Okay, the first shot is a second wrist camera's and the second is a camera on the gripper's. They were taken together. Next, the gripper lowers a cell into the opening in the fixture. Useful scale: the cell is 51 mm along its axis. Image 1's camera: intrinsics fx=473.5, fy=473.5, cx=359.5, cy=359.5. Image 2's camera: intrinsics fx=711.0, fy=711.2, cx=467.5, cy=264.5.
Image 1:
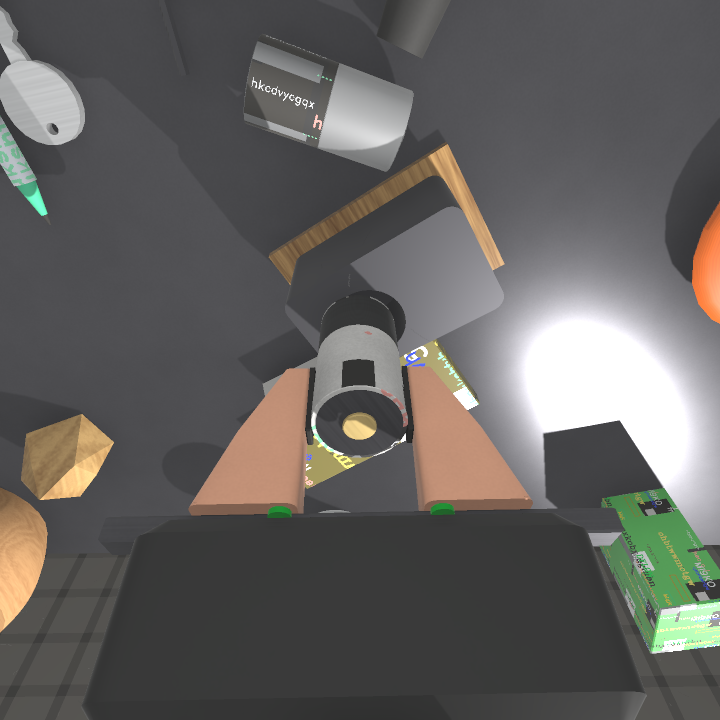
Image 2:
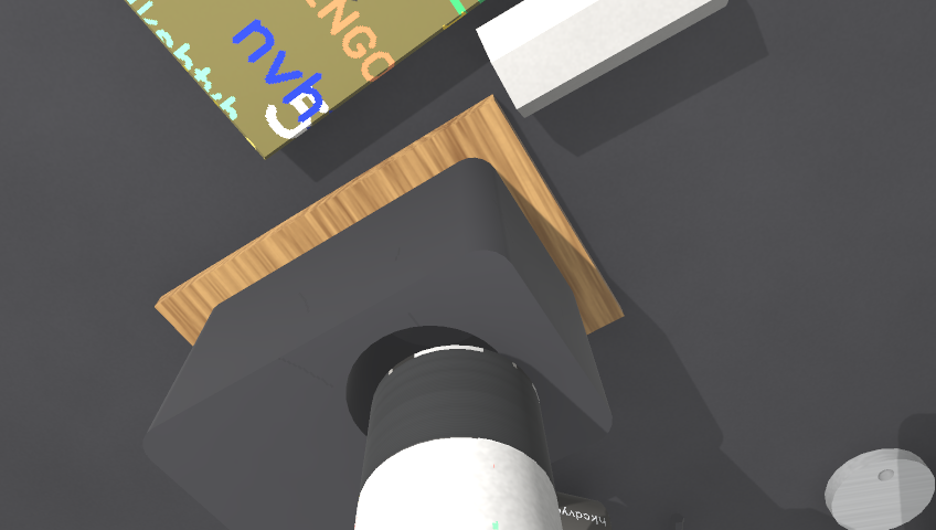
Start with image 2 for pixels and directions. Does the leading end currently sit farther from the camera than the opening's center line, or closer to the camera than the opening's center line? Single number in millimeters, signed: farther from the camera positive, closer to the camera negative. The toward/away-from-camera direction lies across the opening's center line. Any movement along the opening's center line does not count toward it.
0.5

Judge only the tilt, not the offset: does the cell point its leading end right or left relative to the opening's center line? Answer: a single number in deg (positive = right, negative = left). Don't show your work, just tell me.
0.0
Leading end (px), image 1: (357, 327)
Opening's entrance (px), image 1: (368, 323)
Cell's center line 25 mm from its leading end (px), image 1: (358, 369)
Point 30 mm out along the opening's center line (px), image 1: (371, 373)
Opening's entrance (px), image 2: (430, 396)
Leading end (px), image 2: (455, 413)
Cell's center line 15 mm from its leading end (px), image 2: (457, 485)
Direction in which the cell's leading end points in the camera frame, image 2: [-0.03, -0.48, 0.88]
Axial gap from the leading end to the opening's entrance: 3.5 mm
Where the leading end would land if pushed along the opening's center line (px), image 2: (455, 398)
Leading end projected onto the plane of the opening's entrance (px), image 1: (357, 322)

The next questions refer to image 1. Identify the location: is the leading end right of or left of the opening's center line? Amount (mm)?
3.9 mm left

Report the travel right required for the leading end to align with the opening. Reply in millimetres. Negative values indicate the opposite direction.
3.9
